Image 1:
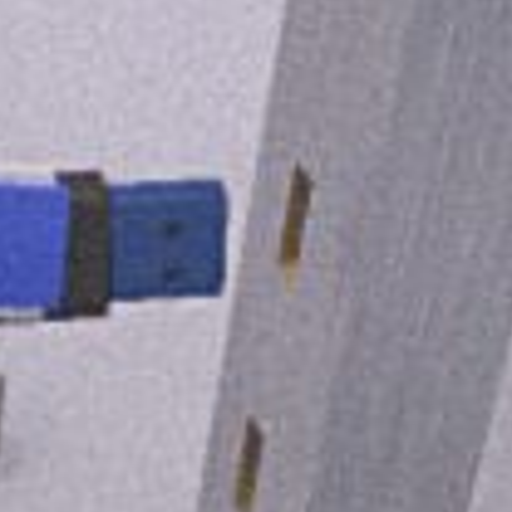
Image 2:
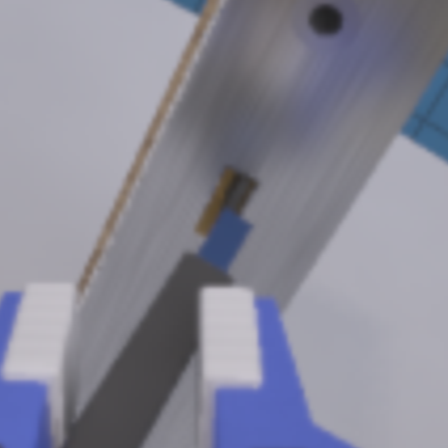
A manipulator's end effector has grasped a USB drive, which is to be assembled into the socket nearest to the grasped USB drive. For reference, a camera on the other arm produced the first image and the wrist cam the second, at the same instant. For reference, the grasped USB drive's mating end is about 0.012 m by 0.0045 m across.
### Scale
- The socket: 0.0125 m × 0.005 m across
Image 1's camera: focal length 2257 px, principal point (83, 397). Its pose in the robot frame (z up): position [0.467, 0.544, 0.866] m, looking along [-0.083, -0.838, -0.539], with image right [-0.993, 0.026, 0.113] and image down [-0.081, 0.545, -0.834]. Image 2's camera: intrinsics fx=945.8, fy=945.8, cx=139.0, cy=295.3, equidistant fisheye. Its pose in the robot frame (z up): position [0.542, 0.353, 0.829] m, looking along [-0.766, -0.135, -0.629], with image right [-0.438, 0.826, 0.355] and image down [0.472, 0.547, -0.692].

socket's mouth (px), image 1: (295, 223)
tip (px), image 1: (223, 236)
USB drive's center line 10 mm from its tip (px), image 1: (127, 242)
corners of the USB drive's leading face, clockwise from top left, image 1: (221, 175), (229, 197), (225, 297), (217, 274)
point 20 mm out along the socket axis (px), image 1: (111, 230)
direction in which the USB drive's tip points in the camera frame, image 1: [0.99, -0.07, 0.10]
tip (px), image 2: (222, 244)
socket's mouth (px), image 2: (224, 206)
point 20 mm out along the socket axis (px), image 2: (201, 289)
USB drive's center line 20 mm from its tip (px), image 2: (167, 337)
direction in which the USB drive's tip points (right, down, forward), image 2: [0.40, -0.60, 0.70]
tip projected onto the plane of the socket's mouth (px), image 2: (230, 213)
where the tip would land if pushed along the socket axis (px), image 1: (298, 234)
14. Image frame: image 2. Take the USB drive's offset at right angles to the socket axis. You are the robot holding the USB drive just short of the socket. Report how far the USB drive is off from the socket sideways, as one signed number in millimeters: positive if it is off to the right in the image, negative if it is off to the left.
+1 mm
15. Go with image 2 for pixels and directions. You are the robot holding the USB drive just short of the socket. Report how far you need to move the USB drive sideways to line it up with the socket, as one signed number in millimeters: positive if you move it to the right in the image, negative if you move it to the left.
-1 mm
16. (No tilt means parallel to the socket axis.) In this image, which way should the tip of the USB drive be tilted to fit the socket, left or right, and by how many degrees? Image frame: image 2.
Left, 10 degrees
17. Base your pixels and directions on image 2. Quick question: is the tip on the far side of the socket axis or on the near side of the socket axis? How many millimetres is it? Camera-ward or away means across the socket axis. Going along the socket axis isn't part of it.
1 mm to the far side
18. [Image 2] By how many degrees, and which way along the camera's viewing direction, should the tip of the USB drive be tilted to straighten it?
5° away from the camera
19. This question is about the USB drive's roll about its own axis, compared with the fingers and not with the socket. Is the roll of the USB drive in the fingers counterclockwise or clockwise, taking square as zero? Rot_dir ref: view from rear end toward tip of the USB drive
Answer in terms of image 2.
clockwise
